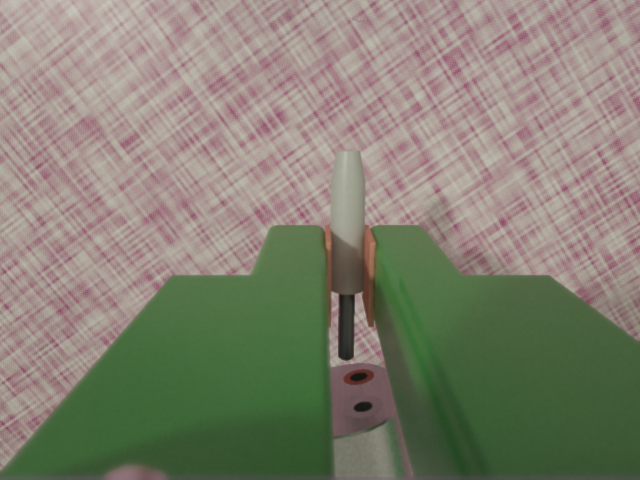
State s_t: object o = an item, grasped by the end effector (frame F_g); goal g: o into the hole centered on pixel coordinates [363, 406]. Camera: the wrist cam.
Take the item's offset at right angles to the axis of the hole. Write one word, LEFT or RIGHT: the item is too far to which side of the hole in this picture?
LEFT
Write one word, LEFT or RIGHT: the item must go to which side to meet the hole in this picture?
RIGHT
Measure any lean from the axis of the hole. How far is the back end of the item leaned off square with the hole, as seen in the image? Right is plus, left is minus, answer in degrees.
11°
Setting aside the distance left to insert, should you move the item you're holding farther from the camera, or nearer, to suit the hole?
Nearer
